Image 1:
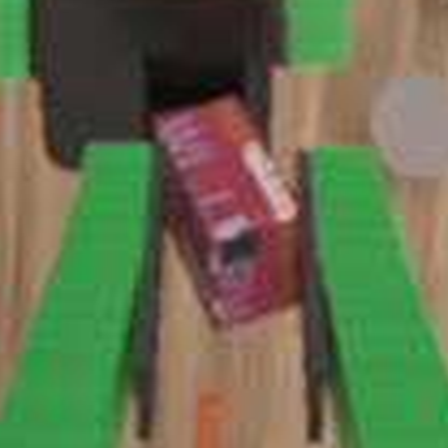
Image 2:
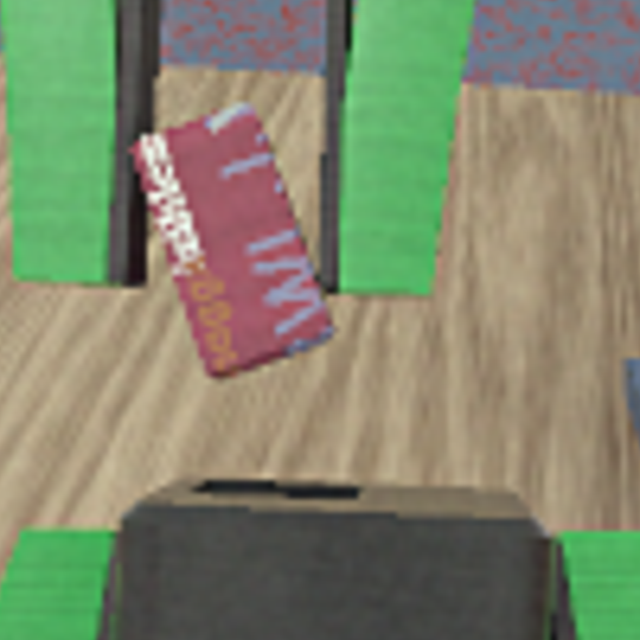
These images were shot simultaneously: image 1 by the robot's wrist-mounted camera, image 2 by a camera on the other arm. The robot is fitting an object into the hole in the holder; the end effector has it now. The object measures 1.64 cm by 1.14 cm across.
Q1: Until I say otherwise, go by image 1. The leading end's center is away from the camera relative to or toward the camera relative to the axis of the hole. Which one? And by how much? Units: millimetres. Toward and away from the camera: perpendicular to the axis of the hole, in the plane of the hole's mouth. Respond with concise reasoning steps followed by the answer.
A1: Image 1: leading end at (195, 152), hole at (194, 108)
Image 2: leading end at (277, 360), hole at (279, 489)
Let g be the gap along the axis, d the offset away from image 1's camera, and s the offset to the right in image 1
s ≈ 0.4 mm
In image 1 it looks 5.7 mm out along the axis: 0.66 g + 0.75 d = 5.7
In image 2 it looks 10.9 mm out along the axis: 1.0 g + 0.07 d + 0.01 s = 10.9
Solving: g = 11.0 mm, d = -2.1 mm
Answer: 2.1 mm toward
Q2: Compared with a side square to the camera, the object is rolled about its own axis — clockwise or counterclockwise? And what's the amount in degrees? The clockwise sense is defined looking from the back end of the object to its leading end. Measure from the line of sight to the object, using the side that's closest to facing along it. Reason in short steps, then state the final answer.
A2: Across its leading end, its midline runs from (161, 162) to (229, 143)
Square to the camera, that would run from (164, 171) to (227, 134)
So it's rolled about 19° clockwise
Answer: 19° clockwise
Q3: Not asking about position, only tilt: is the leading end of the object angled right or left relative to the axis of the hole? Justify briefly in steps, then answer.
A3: Leading end at (195, 152)
20 mm back along its center line: (252, 262)
If it were straight, that would be at (191, 274)
The difference has a component of 61.4 px right
At about 8.33 px/mm, that's 61.4 / 8.33 = 7.4 mm
Its back end leans asin(7.4 / 20) = 22° that way, so its leading end points left
Answer: left
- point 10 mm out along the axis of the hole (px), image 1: (192, 158)
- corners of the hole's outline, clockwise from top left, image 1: (142, 53), (245, 53), (244, 160), (146, 159)
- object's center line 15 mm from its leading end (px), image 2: (222, 201)
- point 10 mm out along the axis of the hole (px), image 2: (283, 373)
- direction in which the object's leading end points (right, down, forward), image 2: [0.34, 0.92, -0.22]
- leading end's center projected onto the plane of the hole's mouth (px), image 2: (271, 490)
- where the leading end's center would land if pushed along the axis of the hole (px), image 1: (197, 96)
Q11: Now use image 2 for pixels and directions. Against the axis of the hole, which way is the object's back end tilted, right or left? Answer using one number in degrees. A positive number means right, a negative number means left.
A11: -22
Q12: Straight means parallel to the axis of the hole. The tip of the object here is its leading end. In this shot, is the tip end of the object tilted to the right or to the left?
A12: It's tilted to the right.
